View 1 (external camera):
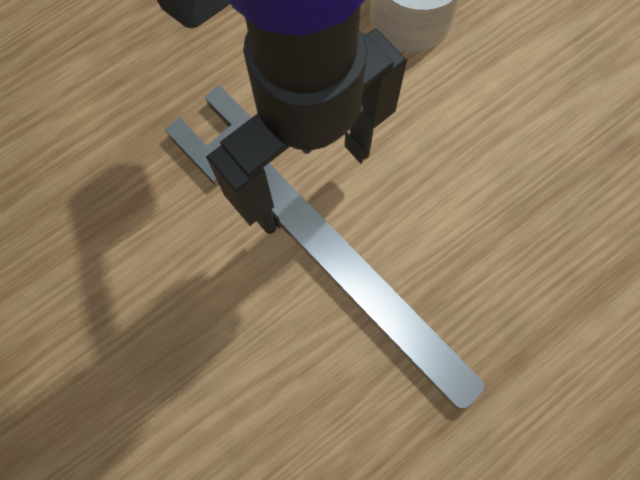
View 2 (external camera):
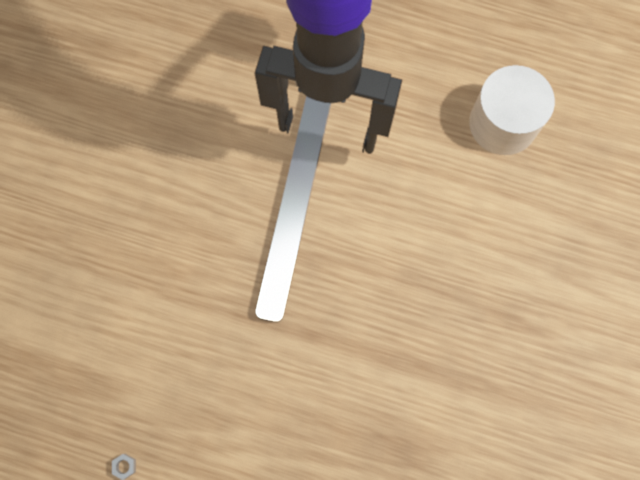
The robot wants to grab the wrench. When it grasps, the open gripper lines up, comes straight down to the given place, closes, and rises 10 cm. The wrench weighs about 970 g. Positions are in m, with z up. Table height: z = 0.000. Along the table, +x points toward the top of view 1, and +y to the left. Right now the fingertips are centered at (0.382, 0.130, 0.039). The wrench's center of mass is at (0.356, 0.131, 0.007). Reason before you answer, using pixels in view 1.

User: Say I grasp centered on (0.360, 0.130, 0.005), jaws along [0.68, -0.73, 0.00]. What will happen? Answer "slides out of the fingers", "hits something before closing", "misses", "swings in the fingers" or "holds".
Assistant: Open fingertips: (276, 260) and (348, 197)
Their height above the table: 0.005 m
Way in: clear.
The fingers overlap it by 0.010 m from their tips.
Width at the pads: 0.024 m
Once gripped, the pads press on it head-on.
Weight: about 970 g
Center of mass: (312, 233), 0.003 m horizontally from the middle of where it's gripped
The pads can hold that.
Answer: holds
